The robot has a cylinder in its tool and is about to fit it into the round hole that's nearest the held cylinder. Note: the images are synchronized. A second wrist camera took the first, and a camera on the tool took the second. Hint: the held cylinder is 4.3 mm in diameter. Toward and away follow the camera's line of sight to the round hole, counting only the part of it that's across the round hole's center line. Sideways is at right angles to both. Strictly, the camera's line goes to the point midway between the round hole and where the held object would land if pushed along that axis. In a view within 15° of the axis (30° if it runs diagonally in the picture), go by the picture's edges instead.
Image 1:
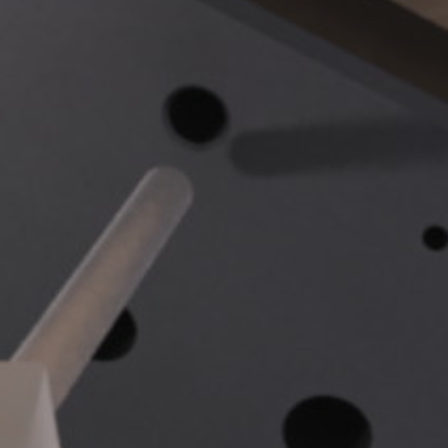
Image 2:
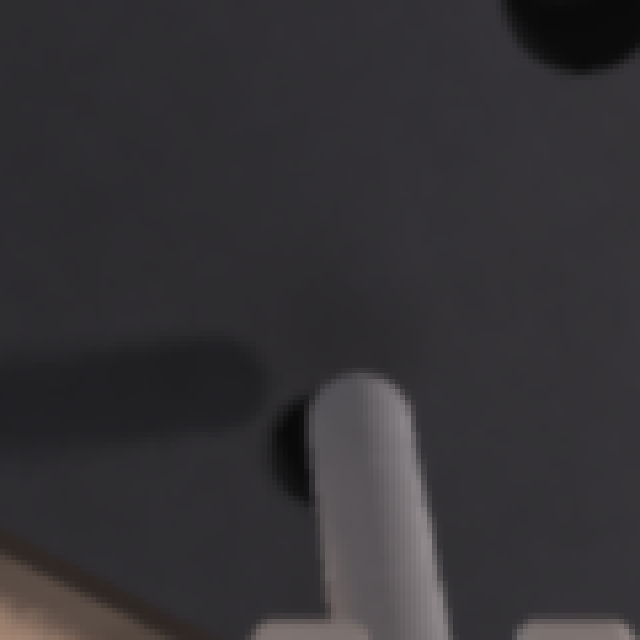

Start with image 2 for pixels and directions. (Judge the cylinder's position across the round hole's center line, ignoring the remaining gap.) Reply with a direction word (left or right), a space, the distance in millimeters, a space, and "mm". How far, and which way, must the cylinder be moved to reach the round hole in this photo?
left 1.4 mm
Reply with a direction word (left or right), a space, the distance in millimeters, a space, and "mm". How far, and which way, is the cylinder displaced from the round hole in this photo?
right 1.4 mm
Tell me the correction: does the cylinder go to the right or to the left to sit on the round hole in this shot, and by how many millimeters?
To the left, 1.4 millimeters
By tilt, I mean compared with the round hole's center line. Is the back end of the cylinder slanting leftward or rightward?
It slants rightward.
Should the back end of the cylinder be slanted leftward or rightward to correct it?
It should be slanted leftward.
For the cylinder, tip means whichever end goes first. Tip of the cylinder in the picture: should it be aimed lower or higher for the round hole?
lower
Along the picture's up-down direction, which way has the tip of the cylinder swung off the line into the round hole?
Upward
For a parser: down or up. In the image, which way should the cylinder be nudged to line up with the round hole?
down
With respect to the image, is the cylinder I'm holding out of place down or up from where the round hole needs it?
up
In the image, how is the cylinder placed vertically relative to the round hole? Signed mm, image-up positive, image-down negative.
+3.5 mm
